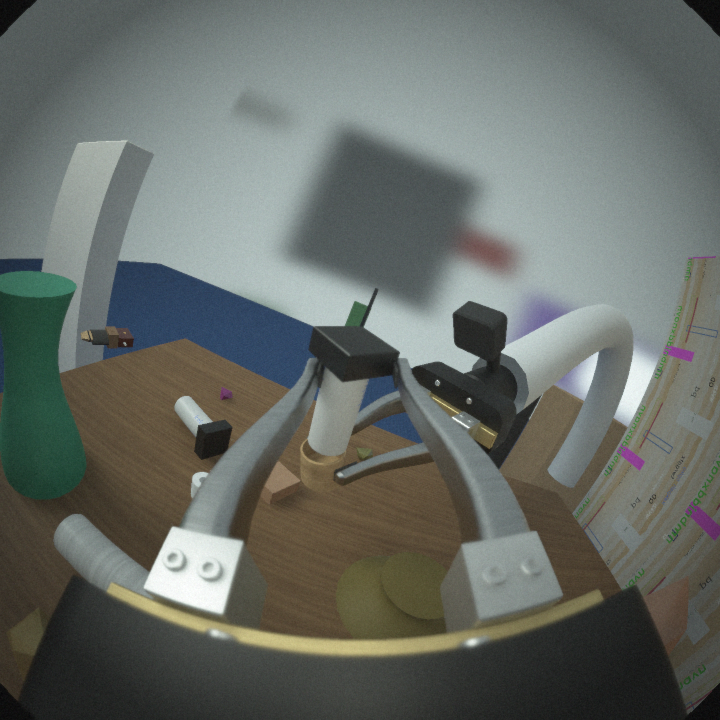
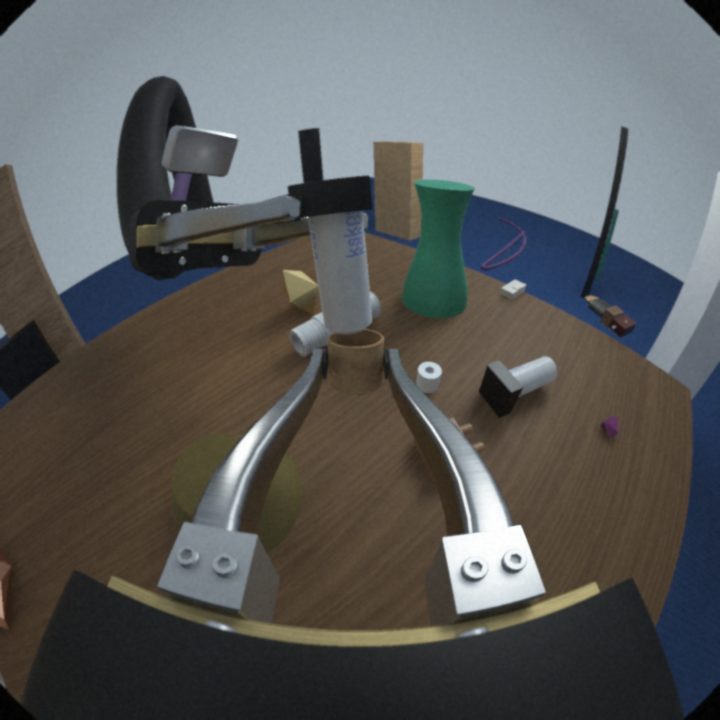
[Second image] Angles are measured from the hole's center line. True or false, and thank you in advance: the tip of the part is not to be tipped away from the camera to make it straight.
True
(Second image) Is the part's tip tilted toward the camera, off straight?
No.
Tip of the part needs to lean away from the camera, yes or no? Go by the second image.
No
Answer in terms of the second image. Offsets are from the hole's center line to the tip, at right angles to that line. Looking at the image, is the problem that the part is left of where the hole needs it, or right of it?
It's left of it.
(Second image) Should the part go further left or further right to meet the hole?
right
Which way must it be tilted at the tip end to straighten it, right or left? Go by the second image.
left
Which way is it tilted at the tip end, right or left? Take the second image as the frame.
right
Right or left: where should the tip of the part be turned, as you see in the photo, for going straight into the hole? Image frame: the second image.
left
